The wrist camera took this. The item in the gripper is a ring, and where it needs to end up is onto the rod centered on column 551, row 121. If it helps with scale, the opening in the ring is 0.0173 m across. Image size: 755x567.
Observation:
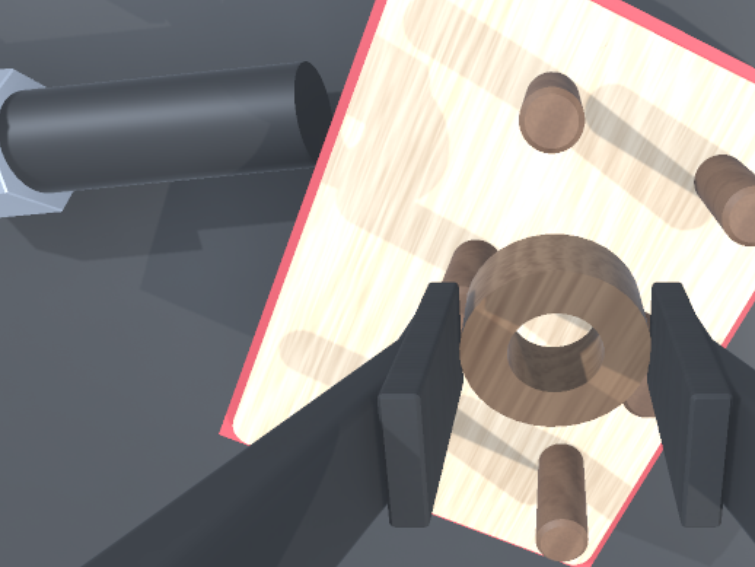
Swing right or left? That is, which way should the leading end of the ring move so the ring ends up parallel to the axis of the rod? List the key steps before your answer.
Leading end at (553, 311)
10 mm back along its center line: (555, 341)
If it were straight, that would be at (553, 333)
The difference has a component of 1.8 px right
At about 5.49 px/mm, that's 1.8 / 5.49 = 0.3 mm
Its tail end leans asin(0.3 / 10) = 2° that way, so its leading end points left
=> Right
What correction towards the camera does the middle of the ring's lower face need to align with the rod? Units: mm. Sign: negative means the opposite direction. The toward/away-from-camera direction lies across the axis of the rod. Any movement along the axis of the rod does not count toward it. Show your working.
Leading end at (553, 311), rod at (551, 121)
Gap along the axis ≈ 16.2 mm
Pushed straight on, it lands at (553, 280)
Its miss has a component of 158.3 px farther from the camera
Scale that way ≈ 4.65 px/mm
Offset = 158.3 / 4.65 = 34.0 mm
=> +34.0
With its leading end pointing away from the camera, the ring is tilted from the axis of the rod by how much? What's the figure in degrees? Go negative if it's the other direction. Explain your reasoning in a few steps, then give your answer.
Leading end at (553, 311)
10 mm back along its center line: (555, 341)
If it were straight, that would be at (553, 333)
The difference has a component of 7.8 px farther from the camera
At about 4.95 px/mm, that's 7.8 / 4.95 = 1.6 mm
Its tail end leans asin(1.6 / 10) = 9° that way, so its leading end points closer to the camera
=> -9
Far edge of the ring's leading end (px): (552, 380)
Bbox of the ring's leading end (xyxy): [465, 233, 640, 379]
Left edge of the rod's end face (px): (524, 121)
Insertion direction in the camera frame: [0.00, -0.34, 0.94]
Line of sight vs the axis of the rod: 9°
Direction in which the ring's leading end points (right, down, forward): [-0.03, -0.49, 0.87]
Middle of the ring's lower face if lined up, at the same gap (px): (551, 136)
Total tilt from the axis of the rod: 9°
